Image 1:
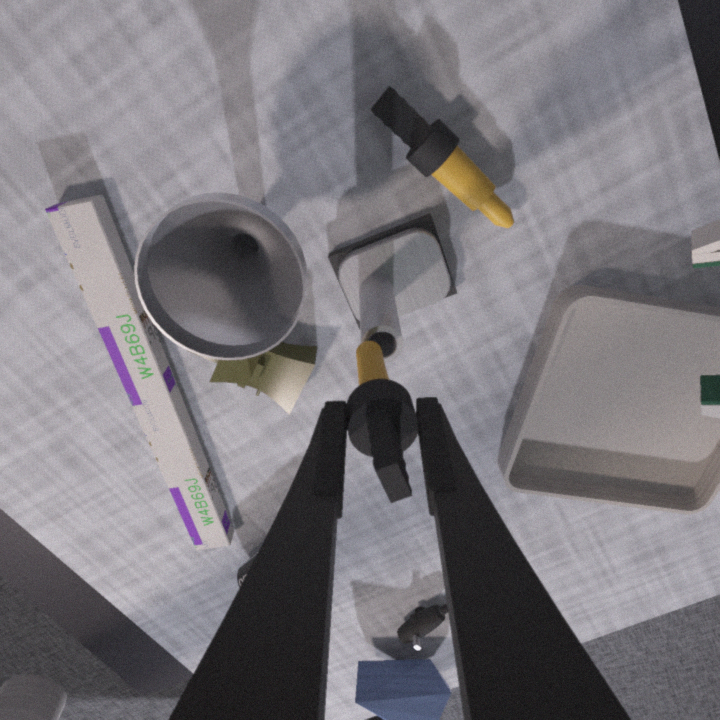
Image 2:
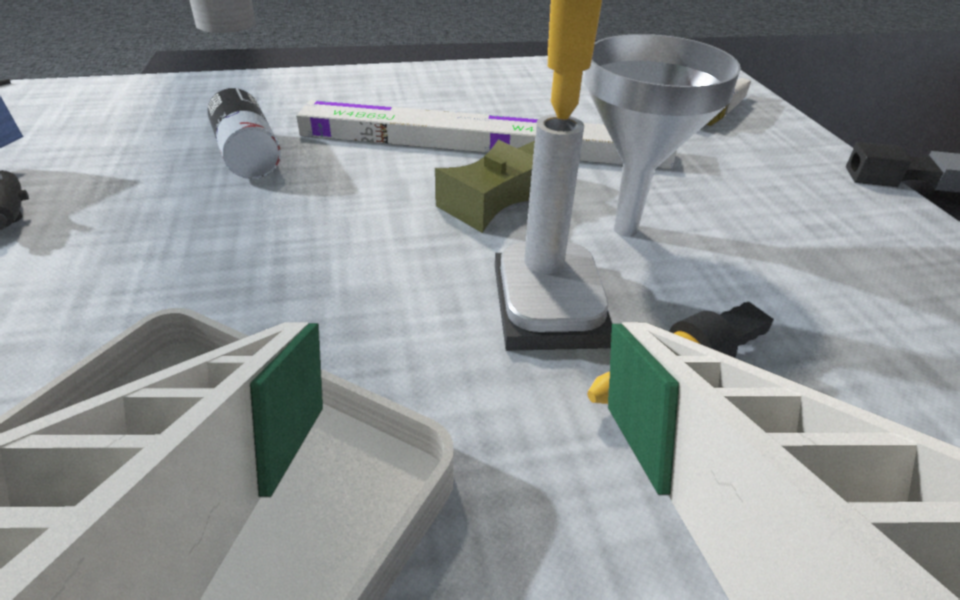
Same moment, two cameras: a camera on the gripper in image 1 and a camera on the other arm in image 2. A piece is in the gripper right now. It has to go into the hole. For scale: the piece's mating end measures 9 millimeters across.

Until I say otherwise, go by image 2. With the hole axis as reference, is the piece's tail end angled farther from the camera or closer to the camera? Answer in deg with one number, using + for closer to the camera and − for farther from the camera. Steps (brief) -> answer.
If it were straight, the piece would be seen about 67° from end-on
It's seen about 63° from end-on
Its tail end leans 67 - 63 = 4° closer to the camera, so its tip points farther from the camera
So: +4
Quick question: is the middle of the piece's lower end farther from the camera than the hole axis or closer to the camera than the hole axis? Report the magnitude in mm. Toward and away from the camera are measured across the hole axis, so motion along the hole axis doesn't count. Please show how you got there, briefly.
Image 2: tip at (562, 116), hole at (560, 124)
Image 1: tip at (367, 346), hole at (382, 344)
Let g be the gap along the axis, d the offset away from image 2's camera, and s the offset to the right in image 2
s ≈ 0.5 mm
In image 2 it looks 2.3 mm out along the axis: 0.91 g + 0.41 d = 2.3
In image 1 it looks -5.2 mm across the axis (right is positive): -1.0 d - 0.05 s = -5.2
Solving: g = 0.2 mm, d = 5.2 mm
So: farther, 5.2 mm
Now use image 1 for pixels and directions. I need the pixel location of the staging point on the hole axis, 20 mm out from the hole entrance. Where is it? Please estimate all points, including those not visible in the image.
(385, 372)
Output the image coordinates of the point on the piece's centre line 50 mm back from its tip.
(382, 425)
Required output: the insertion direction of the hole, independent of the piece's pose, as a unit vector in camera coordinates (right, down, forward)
[-0.01, -0.46, 0.89]
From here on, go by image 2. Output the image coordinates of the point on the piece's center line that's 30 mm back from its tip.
(574, 20)
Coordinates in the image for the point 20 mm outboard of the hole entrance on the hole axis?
(568, 59)
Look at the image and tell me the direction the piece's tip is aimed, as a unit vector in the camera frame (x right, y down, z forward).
[-0.02, 0.73, 0.69]
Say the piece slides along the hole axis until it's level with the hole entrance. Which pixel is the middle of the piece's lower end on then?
(562, 117)
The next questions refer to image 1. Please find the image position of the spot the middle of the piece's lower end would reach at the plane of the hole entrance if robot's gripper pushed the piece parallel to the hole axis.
(367, 346)
